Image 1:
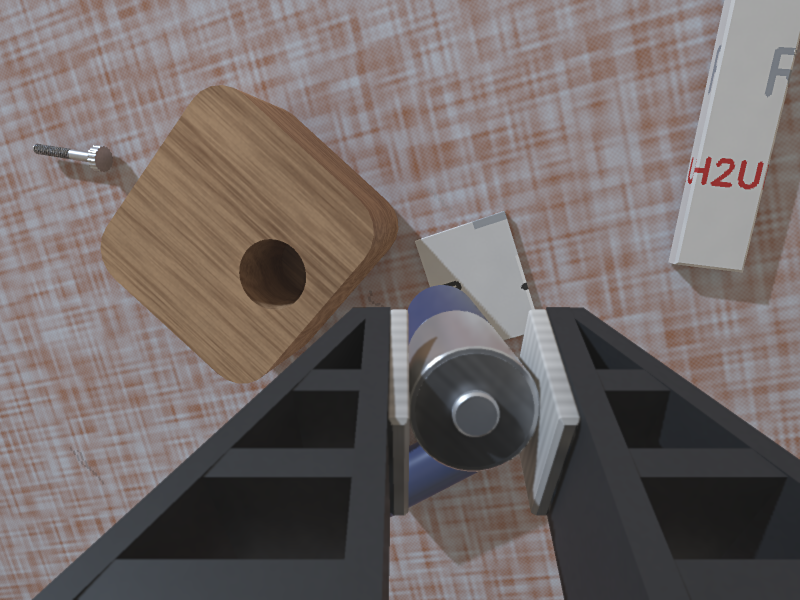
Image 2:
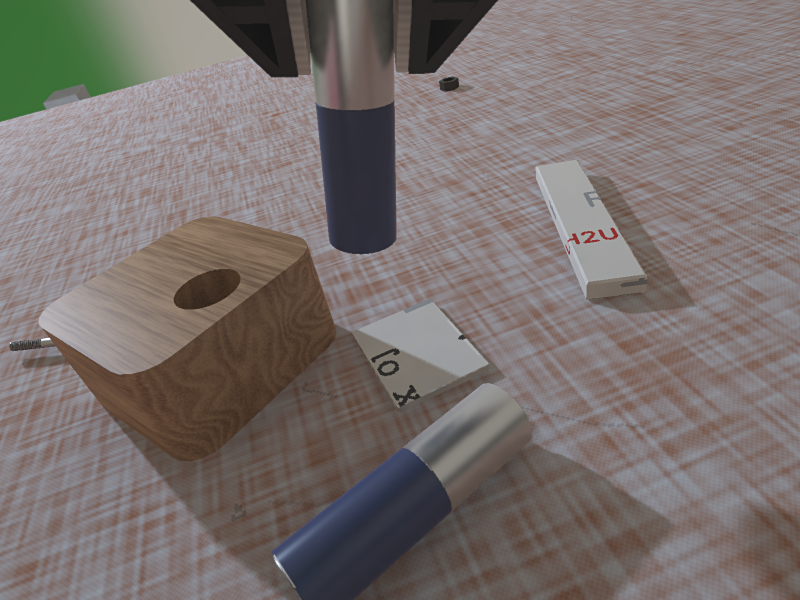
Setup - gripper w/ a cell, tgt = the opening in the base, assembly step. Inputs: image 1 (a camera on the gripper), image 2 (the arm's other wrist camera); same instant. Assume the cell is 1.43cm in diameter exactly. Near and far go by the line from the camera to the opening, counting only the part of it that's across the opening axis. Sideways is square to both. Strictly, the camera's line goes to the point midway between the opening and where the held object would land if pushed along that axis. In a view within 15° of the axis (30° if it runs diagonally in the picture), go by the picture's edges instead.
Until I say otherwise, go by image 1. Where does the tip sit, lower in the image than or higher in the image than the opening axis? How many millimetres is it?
7.1 mm lower
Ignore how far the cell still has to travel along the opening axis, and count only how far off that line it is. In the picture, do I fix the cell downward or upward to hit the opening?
Fix it upward in the picture.
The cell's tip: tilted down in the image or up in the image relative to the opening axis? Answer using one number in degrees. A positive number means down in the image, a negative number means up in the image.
+1
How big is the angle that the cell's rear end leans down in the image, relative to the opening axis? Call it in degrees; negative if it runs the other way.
-1
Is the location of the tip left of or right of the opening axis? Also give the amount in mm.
39.2 mm right
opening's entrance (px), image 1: (272, 274)
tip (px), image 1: (441, 320)
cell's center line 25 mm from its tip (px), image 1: (453, 352)
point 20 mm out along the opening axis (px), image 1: (228, 288)
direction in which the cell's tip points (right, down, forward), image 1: [0.00, -0.17, 0.99]
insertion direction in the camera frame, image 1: [0.18, -0.19, 0.97]
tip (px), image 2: (363, 238)
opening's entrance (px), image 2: (207, 288)
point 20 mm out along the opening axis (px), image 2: (169, 212)
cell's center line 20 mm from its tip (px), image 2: (357, 145)
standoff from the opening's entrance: 8.3 mm
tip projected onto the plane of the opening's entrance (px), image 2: (371, 270)
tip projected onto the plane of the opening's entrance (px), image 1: (445, 312)
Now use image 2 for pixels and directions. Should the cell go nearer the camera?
No
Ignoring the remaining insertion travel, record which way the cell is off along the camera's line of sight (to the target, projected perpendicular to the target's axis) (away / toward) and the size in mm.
Toward, 17.6 mm
